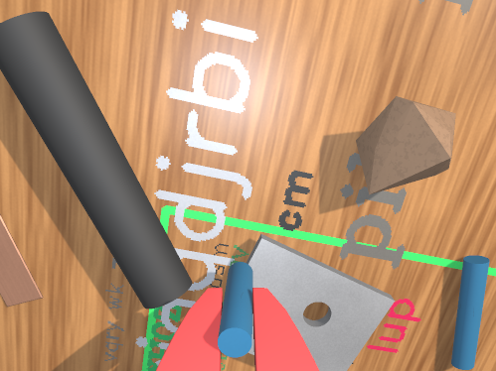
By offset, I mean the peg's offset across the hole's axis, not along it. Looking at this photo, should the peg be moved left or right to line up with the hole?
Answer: It should be moved right.
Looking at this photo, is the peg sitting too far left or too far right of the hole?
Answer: It's sitting too far left.
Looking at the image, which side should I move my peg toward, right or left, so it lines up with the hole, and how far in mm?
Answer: Right, 27.0 mm
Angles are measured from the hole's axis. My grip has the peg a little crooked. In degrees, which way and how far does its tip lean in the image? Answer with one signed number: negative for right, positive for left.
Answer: -2°
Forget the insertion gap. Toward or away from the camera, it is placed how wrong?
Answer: Too much toward the camera
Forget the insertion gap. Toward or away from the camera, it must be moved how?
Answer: Away from the camera
